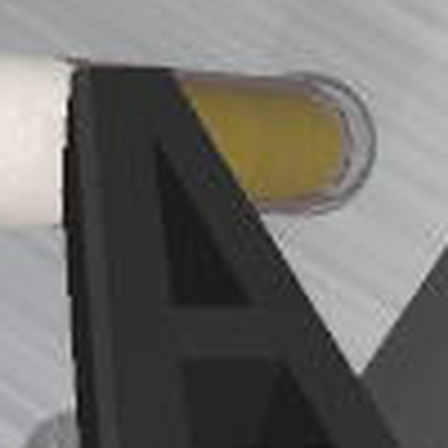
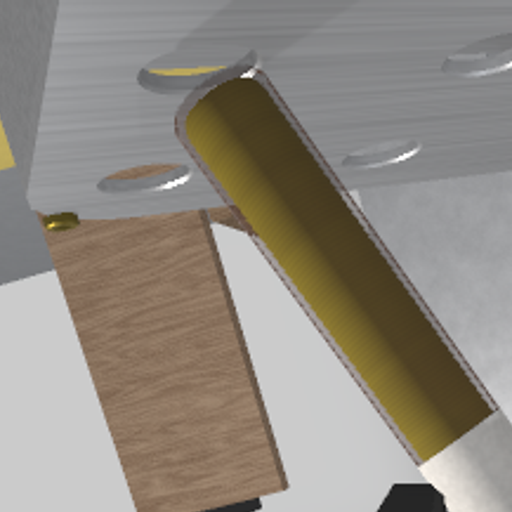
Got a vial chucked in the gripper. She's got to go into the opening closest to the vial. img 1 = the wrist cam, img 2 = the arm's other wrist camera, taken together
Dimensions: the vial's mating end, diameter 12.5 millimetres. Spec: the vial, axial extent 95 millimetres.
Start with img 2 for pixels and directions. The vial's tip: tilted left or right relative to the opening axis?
Left

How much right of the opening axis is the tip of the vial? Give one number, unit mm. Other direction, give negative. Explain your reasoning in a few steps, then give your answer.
Tip at (216, 99), opening at (201, 71)
Gap along the axis ≈ 3.3 mm
Pushed straight in, it lands at (207, 69)
Its miss has a component of 6.5 px right
Scale that way ≈ 8.96 px/mm
Offset = 6.5 / 8.96 = 0.7 mm
=> 0.7

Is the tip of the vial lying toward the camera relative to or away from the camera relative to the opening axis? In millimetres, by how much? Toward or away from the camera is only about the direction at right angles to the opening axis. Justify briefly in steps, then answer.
Tip at (216, 99), opening at (201, 71)
Gap along the axis ≈ 3.3 mm
Pushed straight in, it lands at (207, 69)
Its miss has a component of 1.0 px toward the camera
Scale that way ≈ 3.44 px/mm
Offset = 1.0 / 3.44 = 0.3 mm
=> Toward, 0.3 mm
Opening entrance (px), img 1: (301, 144)
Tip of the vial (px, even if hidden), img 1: (291, 146)
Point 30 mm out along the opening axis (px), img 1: (290, 149)
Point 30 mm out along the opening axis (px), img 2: (278, 333)
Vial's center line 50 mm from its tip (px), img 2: (471, 455)
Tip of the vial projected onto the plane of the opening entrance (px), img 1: (292, 145)

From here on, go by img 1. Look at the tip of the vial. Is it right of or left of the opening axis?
Left

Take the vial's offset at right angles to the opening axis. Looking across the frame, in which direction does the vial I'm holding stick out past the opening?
To the left.
